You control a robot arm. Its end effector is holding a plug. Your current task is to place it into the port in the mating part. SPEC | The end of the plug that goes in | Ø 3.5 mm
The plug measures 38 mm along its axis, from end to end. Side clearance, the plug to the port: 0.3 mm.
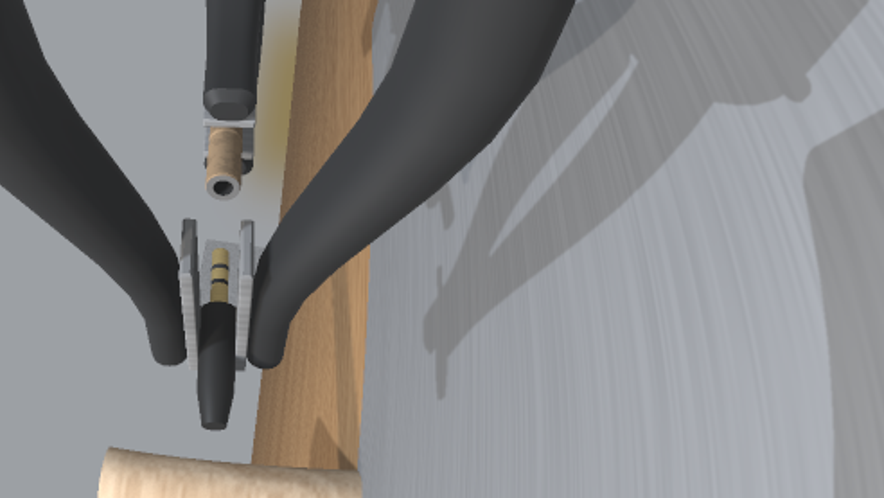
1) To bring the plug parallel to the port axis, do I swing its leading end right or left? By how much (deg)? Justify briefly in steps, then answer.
Leading end at [220, 250]
30 mm back along its center line: [215, 384]
If it were straight, that would be at [214, 369]
The difference has a component of 2.4 px right
At about 5.43 px/mm, that's 2.4 / 5.43 = 0.4 mm
Its tail end leans asin(0.4 / 30) = 1° that way, so its leading end points left
Final answer: 1° right
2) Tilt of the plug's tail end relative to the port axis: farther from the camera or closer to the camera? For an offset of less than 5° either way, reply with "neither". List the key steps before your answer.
Leading end at [220, 250]
30 mm back along its center line: [215, 384]
If it were straight, that would be at [214, 369]
The difference has a component of 18.2 px farther from the camera
At about 3.03 px/mm, that's 18.2 / 3.03 = 6.0 mm
Its tail end leans asin(6.0 / 30) = 12° that way, so its leading end points closer to the camera
Final answer: farther
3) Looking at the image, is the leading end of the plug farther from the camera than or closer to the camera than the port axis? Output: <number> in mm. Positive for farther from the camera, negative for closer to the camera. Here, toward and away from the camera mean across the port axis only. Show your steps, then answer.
Leading end at [220, 250], port at [223, 188]
Gap along the axis ≈ 6.5 mm
Pushed straight in, it lands at [222, 229]
Its miss has a component of 41.4 px farther from the camera
Scale that way ≈ 3.54 px/mm
Offset = 41.4 / 3.54 = 11.7 mm
Final answer: 11.7
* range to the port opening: 14.0 cm
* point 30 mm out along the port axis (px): [216, 300]
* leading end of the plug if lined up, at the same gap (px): [222, 209]
